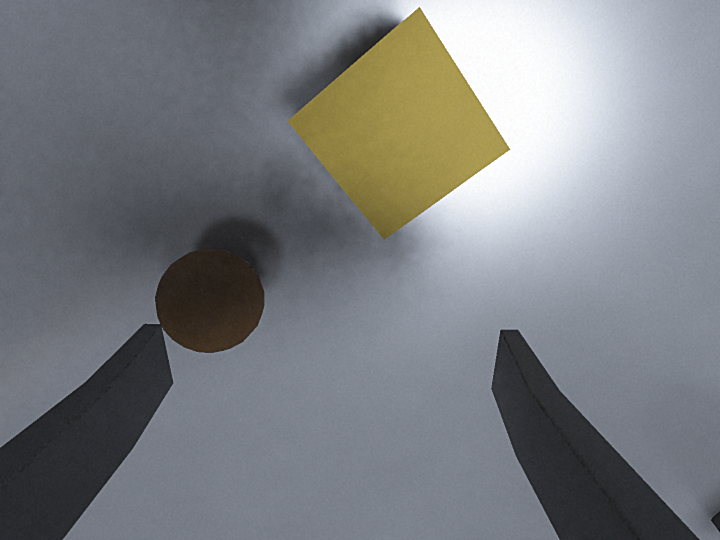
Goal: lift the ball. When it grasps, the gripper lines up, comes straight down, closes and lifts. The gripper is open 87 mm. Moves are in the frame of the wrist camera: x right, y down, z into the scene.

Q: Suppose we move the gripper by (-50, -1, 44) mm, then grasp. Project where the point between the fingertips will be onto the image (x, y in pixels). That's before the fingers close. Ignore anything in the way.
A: (201, 331)

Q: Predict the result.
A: It slips out of the fingers as they lift.
